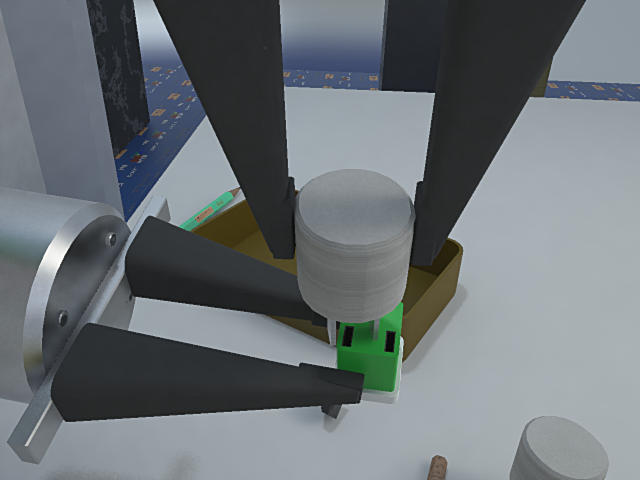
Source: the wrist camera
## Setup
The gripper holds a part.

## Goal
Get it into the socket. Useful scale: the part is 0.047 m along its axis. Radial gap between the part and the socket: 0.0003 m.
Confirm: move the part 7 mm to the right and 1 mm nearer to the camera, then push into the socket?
Not yet. Twist the part 18° clockwise, as seen from its back end. Then make that move, and slide it straight in.
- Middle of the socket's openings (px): (370, 325)
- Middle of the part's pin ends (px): (349, 322)
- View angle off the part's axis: 38°
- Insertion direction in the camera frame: [0.03, 0.71, 0.70]
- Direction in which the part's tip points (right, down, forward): [0.01, 0.73, 0.69]
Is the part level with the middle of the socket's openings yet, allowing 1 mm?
Yes
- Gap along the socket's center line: 0 mm
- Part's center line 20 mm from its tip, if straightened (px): (349, 279)
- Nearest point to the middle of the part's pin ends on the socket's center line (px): (370, 324)
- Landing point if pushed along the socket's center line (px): (349, 322)
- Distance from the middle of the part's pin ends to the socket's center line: 7 mm
